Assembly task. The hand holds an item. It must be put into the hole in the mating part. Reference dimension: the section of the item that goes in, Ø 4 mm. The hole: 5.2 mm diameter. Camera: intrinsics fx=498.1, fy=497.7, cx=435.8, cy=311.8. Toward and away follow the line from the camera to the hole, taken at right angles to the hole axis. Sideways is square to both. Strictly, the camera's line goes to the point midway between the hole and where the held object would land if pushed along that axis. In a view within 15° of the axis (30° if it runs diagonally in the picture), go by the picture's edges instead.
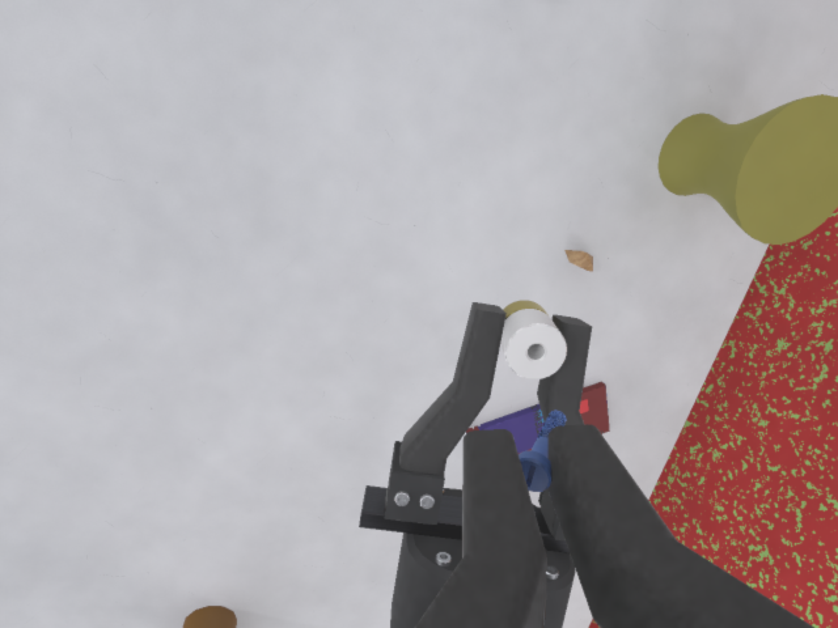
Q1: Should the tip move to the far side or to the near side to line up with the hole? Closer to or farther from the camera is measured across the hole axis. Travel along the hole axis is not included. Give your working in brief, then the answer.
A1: Tip at [557, 417], hole at [536, 352]
Gap along the axis ≈ 39.1 mm
Pushed straight in, it lands at [525, 348]
Its miss has a component of 8.7 px to the near side
Scale that way ≈ 3.07 px/mm
Offset = 8.7 / 3.07 = 2.8 mm
Final answer: far side

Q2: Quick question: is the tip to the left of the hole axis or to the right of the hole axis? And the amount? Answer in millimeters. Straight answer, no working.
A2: left, 2.4 mm

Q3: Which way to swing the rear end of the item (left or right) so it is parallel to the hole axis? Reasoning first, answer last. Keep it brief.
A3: Tip at [557, 417]
20 mm back along its center line: [531, 473]
If it were straight, that would be at [584, 475]
The difference has a component of 46.6 px left
At about 5.4 px/mm, that's 46.6 / 5.4 = 8.6 mm
Its rear end leans asin(8.6 / 20) = 25° that way, so its tip points right
Final answer: right

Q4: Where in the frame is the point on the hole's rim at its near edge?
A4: [532, 345]

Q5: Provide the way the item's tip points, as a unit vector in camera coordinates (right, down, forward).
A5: [0.44, -0.35, 0.83]

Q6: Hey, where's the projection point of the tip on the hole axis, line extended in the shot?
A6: [572, 423]
